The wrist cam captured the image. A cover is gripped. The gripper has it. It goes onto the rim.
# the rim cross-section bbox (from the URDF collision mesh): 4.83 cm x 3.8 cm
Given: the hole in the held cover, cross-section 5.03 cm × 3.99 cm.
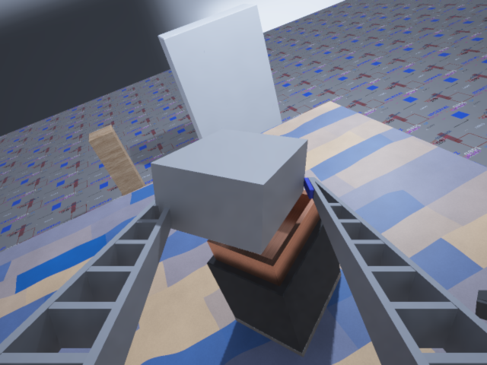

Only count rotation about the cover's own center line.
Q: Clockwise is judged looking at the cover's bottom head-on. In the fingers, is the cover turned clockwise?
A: no
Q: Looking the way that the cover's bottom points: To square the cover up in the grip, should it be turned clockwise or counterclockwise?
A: counterclockwise
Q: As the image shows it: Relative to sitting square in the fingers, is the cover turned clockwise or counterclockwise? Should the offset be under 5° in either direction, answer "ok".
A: clockwise
